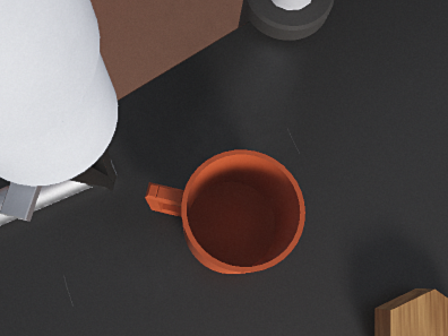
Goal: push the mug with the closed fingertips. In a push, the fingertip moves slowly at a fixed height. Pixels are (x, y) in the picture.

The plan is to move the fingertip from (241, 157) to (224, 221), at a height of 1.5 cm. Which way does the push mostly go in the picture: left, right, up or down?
down

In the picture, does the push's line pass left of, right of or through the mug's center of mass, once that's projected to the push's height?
Through it

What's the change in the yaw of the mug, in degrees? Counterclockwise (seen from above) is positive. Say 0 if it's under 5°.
0
